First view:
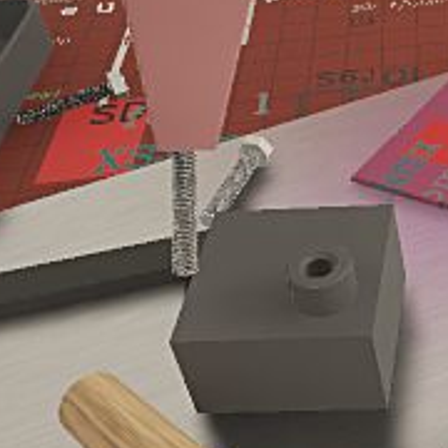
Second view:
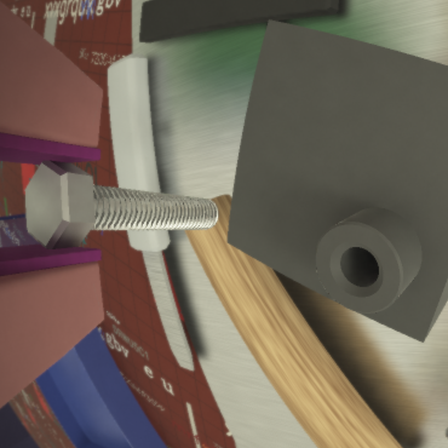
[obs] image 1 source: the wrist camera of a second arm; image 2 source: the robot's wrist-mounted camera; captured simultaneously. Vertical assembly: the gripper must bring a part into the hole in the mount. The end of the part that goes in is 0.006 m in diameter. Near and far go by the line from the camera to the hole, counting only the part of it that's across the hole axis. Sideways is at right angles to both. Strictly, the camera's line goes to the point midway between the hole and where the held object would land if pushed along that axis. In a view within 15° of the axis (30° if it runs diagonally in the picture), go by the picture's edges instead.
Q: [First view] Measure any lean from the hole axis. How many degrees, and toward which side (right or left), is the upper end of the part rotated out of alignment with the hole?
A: 16.0° to the right
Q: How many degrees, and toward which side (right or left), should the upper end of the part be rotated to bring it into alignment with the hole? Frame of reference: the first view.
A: 16.0° to the left
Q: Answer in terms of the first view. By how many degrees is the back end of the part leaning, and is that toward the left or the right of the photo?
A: 16.0°, toward the right.
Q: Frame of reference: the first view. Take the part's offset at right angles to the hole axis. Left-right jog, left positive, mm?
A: -30.7 mm
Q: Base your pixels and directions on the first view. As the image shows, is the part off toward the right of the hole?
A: No
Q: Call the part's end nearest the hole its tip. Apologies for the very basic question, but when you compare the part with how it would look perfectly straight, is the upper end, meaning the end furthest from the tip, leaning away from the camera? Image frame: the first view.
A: Yes
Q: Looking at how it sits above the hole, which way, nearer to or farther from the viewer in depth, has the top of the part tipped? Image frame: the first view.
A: Away from the viewer
